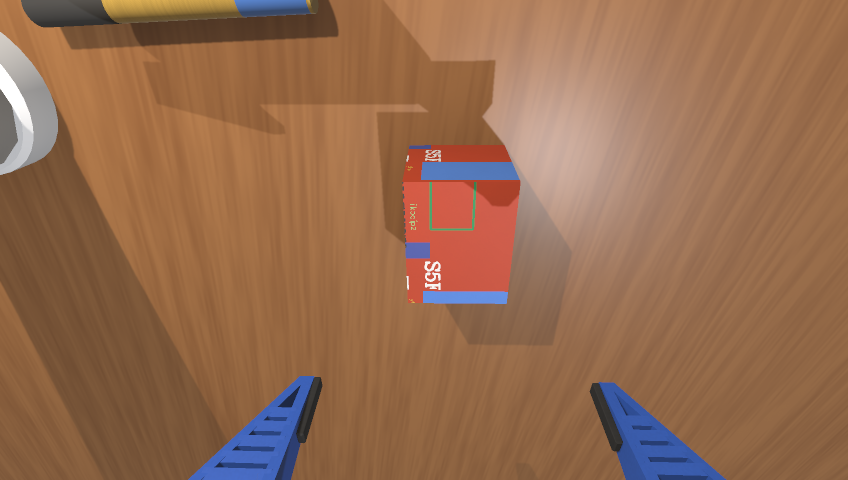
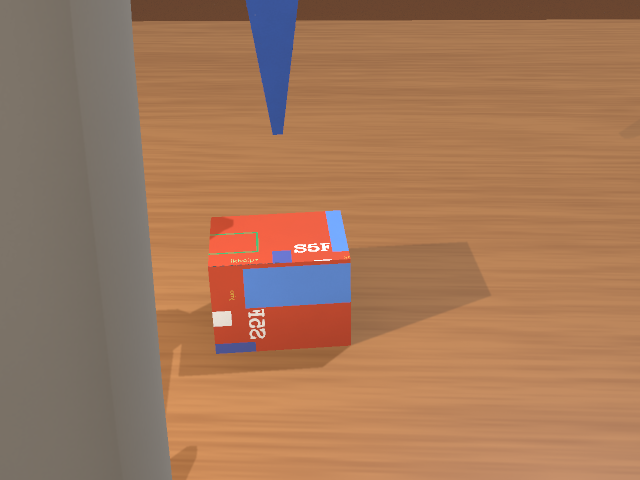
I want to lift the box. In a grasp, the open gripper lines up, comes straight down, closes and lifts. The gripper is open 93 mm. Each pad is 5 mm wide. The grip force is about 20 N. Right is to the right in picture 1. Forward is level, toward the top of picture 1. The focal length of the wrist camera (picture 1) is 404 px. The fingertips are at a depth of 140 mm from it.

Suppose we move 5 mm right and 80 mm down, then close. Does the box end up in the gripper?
No.

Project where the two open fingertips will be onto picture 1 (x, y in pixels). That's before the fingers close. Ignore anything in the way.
[370, 255] and [551, 257]

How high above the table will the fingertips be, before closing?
60 mm
